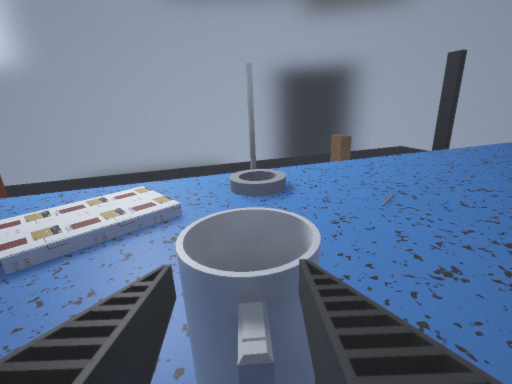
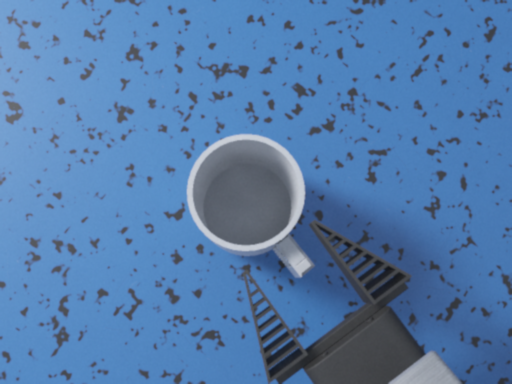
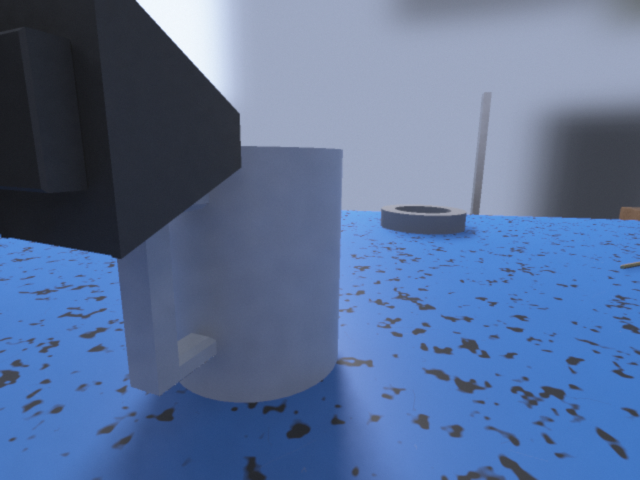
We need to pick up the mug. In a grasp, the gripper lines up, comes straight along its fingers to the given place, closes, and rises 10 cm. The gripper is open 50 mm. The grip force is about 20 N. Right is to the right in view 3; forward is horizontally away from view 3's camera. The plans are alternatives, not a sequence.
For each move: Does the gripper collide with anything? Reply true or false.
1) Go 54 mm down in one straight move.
false
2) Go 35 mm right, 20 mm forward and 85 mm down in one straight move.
true
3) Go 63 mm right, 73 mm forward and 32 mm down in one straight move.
true
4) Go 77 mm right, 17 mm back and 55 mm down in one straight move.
true
